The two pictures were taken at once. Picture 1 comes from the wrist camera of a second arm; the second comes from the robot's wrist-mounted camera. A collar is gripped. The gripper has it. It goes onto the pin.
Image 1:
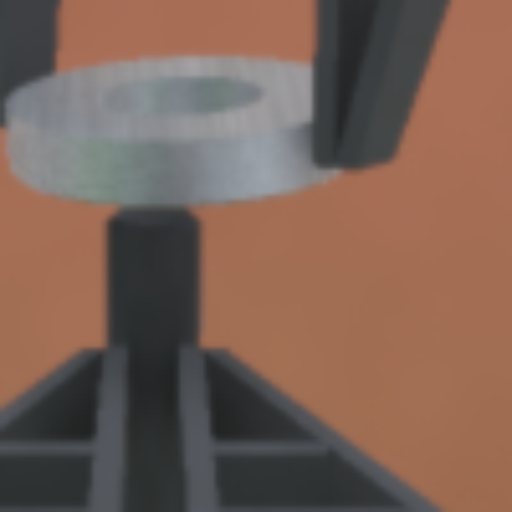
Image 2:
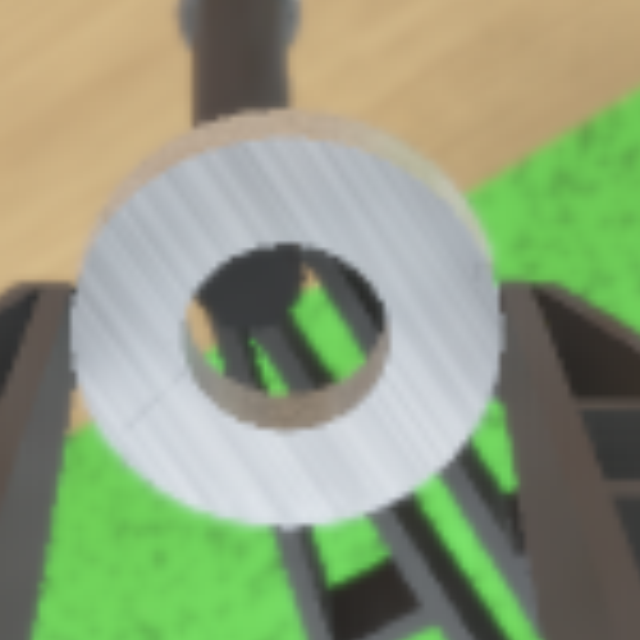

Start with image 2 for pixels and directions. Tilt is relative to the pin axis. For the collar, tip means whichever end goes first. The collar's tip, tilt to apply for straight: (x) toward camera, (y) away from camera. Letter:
y
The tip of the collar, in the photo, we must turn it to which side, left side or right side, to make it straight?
left
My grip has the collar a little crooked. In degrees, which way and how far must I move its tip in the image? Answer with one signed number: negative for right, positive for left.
2°
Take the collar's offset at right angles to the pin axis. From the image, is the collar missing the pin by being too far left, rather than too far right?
No
